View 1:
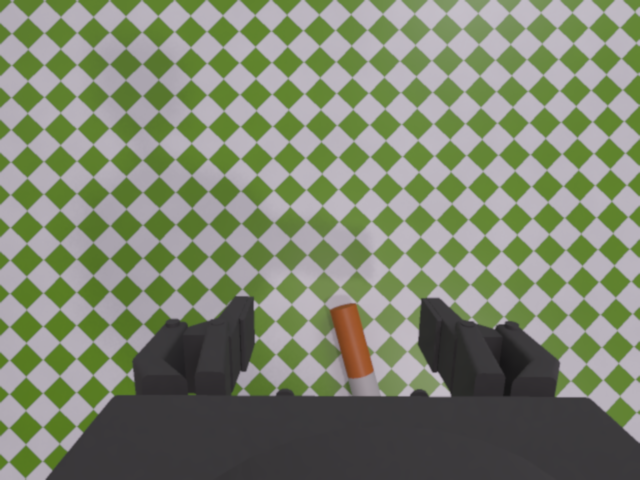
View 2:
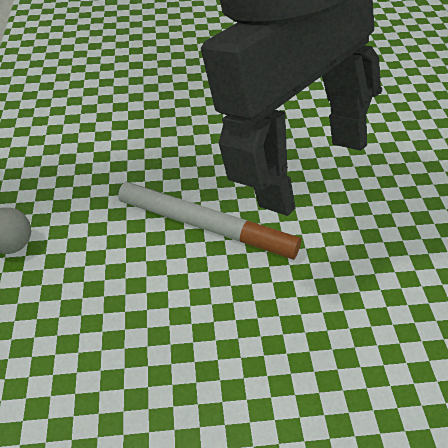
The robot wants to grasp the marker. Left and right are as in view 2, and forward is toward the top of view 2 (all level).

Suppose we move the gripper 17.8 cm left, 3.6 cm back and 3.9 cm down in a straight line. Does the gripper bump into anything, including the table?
No.
